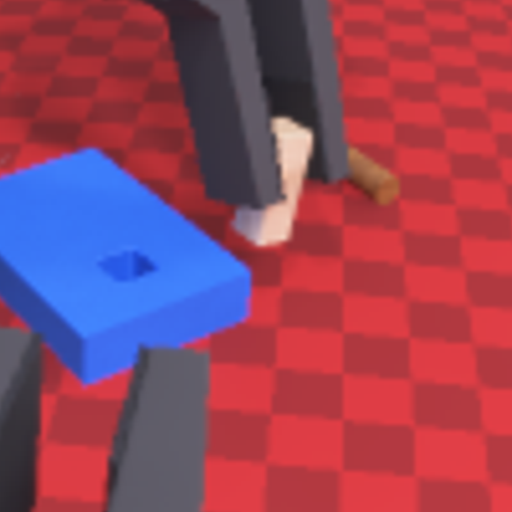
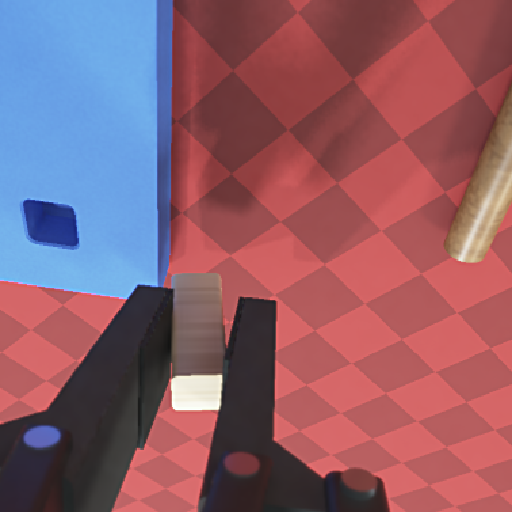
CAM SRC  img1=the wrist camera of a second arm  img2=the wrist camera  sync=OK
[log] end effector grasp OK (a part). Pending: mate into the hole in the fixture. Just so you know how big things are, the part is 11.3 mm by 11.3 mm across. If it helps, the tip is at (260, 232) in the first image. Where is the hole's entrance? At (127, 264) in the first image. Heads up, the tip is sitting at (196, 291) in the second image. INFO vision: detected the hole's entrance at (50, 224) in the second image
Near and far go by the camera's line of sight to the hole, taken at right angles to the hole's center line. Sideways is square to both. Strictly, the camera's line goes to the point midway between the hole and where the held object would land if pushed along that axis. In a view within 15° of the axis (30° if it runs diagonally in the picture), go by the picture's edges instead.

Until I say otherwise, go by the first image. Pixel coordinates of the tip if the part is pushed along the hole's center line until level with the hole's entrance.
(259, 242)
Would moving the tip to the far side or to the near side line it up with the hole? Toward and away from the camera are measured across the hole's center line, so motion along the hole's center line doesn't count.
Near side
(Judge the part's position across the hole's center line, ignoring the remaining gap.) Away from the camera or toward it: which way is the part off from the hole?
away
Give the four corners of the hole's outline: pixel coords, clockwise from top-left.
(94, 260), (133, 246), (159, 267), (120, 282)
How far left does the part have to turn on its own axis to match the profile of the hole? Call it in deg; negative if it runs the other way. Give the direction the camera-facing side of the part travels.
2
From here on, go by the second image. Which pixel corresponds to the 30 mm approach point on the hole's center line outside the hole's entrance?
(1, 318)
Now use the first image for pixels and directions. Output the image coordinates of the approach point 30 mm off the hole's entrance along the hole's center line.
(126, 161)
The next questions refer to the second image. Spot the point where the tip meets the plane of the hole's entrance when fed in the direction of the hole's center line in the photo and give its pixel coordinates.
(198, 281)
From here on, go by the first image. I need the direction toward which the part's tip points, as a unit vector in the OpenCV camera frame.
[-0.17, 0.80, 0.57]
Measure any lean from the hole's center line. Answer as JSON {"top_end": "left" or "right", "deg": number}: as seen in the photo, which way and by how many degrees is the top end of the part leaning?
{"top_end": "right", "deg": 9}
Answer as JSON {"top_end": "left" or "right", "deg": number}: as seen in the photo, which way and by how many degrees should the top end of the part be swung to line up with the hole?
{"top_end": "left", "deg": 9}
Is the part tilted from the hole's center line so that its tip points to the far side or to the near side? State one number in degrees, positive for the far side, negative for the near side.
-6
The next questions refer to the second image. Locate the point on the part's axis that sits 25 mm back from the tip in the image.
(199, 375)
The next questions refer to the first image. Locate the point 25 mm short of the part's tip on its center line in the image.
(281, 145)
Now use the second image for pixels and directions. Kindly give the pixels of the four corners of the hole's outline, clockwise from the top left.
(20, 199), (73, 207), (78, 248), (28, 241)
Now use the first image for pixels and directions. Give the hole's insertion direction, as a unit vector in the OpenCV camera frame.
[-0.01, 0.75, 0.66]
